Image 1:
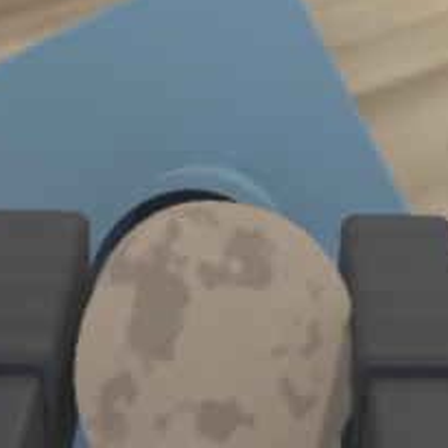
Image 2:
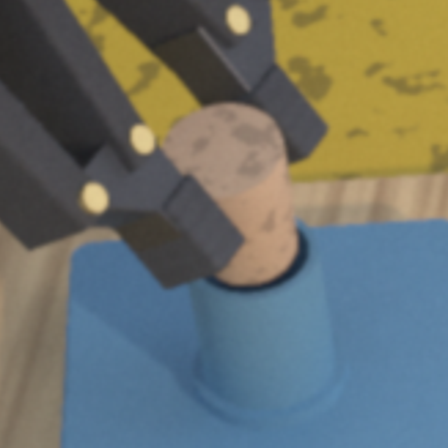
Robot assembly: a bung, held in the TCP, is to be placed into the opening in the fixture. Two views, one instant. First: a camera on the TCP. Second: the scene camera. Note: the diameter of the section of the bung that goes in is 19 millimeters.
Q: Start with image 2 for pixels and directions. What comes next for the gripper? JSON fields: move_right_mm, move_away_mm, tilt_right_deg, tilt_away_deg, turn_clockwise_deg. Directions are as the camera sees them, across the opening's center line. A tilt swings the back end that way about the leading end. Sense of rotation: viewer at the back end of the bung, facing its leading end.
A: {"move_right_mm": 0.1, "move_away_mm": 0.1, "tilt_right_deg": 4, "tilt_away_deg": 8, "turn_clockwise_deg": 0}
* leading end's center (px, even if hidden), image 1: (187, 300)
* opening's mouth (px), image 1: (187, 298)
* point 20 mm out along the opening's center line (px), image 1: (171, 341)
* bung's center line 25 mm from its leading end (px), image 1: (220, 355)
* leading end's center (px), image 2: (250, 247)
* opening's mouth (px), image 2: (251, 253)
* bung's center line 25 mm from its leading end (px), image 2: (221, 152)
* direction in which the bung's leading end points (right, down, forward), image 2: [0.03, 0.54, 0.84]
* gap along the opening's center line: 1 mm
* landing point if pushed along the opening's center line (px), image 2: (251, 253)
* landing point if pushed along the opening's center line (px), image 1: (188, 298)
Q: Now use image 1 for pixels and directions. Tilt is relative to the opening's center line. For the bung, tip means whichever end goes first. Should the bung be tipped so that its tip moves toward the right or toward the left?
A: Its tip should move toward the right.
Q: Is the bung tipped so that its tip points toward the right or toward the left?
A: Its tip points toward the left.
